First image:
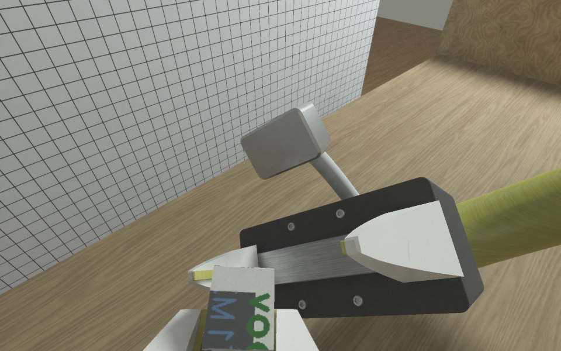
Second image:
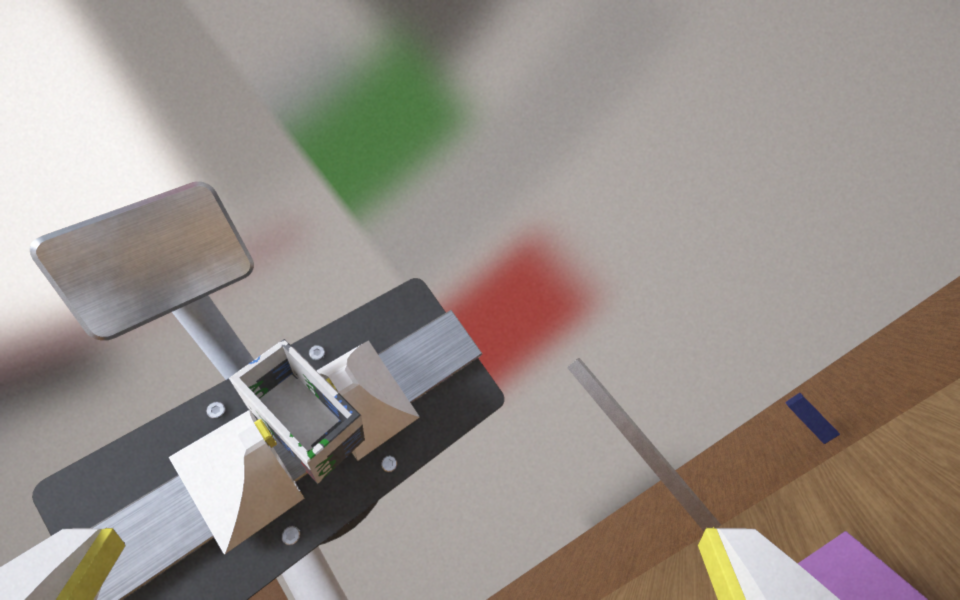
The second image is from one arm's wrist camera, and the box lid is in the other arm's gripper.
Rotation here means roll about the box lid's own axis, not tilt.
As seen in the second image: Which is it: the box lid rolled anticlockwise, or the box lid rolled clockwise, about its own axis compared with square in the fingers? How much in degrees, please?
anticlockwise, 9°
